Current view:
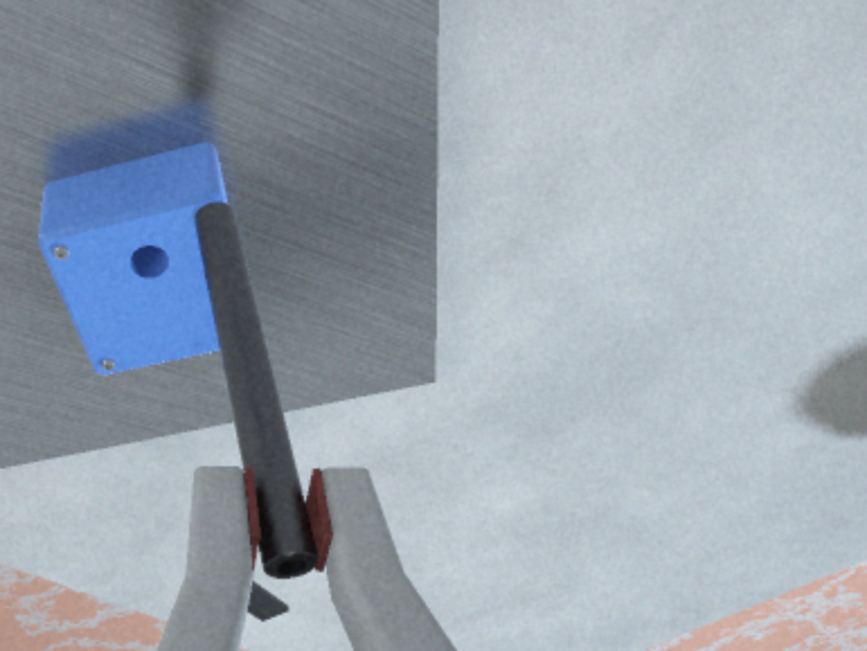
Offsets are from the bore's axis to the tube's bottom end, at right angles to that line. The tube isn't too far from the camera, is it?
No, it isn't.
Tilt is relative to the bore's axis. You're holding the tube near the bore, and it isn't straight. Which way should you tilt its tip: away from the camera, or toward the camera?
away
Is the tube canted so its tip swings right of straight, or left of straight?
Left
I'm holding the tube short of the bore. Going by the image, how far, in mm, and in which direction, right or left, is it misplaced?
18 mm, right
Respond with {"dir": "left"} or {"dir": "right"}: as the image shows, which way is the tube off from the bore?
{"dir": "right"}
